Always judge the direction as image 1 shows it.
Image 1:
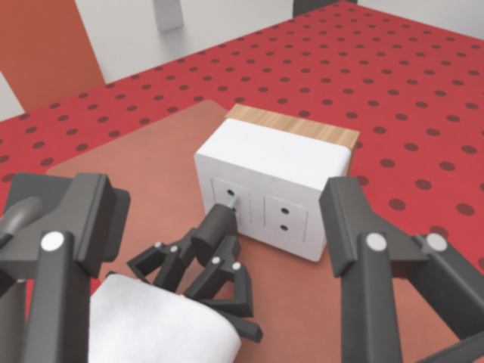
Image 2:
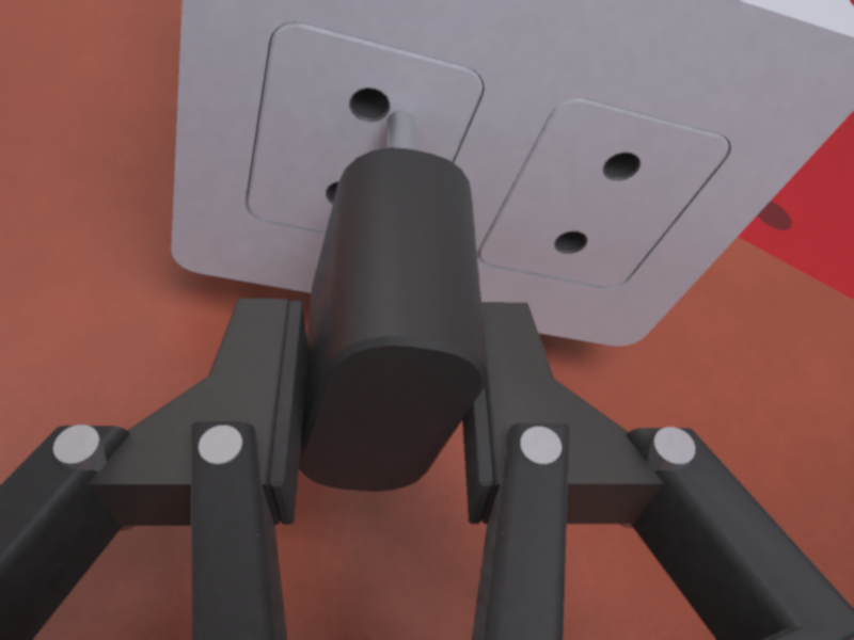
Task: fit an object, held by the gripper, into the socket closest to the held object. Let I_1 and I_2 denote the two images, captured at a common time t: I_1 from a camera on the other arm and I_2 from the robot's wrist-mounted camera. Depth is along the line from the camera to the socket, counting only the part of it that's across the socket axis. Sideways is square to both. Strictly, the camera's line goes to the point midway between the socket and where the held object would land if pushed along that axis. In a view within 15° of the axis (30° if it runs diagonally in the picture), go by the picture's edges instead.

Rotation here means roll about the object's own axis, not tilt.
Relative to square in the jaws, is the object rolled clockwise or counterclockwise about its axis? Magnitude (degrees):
13° clockwise
